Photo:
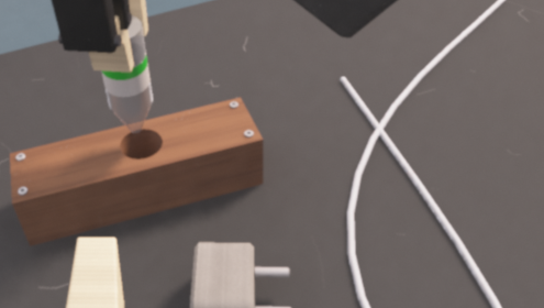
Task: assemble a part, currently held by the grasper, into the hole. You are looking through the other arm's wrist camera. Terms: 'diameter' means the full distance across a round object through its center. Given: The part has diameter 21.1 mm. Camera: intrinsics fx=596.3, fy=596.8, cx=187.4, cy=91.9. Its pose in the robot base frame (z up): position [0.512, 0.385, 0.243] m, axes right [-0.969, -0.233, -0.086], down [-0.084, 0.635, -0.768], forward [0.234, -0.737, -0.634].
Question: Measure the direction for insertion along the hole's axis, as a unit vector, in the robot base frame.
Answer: [0.00, 0.00, -1.00]

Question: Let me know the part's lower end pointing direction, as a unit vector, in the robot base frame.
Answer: [0.02, -0.01, -1.00]

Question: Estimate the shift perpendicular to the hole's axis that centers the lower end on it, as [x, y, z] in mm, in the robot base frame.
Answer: [-1.7, 0.7, 0.0]

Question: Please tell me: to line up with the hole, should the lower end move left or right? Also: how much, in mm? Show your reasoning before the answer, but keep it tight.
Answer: Lower end at (135, 129), hole at (141, 143)
Gap along the axis ≈ 9.0 mm
Pushed straight in, it lands at (138, 142)
Its miss has a component of 2.5 px left
Scale that way ≈ 1.97 px/mm
Offset = 2.5 / 1.97 = 1.3 mm
=> Right, 1.3 mm

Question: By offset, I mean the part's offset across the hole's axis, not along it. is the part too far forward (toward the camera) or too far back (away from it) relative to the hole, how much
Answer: too far back, 1.3 mm

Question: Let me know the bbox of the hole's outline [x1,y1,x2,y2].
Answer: [119, 128, 162, 159]

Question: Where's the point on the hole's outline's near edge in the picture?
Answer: (144, 158)

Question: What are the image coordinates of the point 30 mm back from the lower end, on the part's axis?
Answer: (127, 83)
